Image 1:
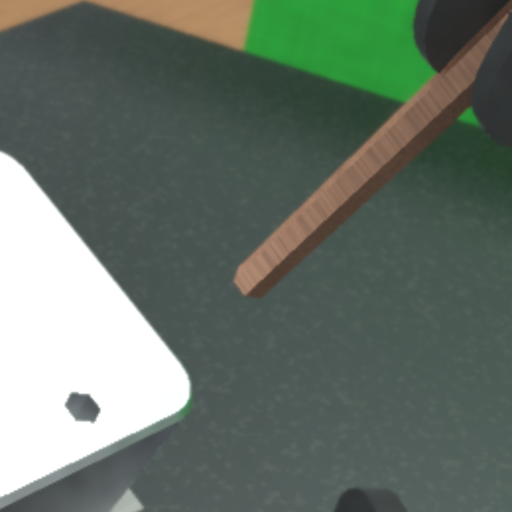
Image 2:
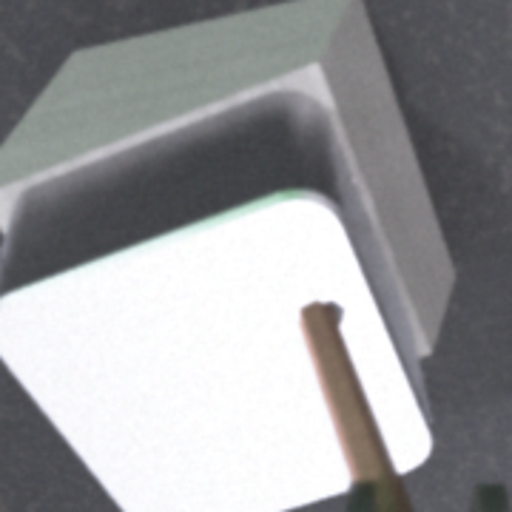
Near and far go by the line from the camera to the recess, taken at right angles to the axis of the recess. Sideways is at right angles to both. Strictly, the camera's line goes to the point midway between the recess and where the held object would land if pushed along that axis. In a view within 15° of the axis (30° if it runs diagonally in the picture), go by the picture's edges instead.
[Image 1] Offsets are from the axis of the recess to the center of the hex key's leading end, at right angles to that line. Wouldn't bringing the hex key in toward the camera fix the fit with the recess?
Yes

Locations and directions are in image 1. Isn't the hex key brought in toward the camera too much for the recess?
No

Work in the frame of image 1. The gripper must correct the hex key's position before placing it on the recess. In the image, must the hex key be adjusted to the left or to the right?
To the left

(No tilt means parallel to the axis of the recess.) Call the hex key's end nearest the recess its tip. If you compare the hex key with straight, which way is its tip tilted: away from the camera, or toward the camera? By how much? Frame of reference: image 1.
Away from the camera, 2.8 degrees

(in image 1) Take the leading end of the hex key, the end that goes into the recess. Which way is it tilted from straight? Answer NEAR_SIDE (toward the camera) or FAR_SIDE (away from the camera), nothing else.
FAR_SIDE

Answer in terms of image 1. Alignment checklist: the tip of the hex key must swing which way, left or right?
right

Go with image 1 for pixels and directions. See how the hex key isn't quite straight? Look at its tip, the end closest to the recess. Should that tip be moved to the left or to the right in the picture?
Right

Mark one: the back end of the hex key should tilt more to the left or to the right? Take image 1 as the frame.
left
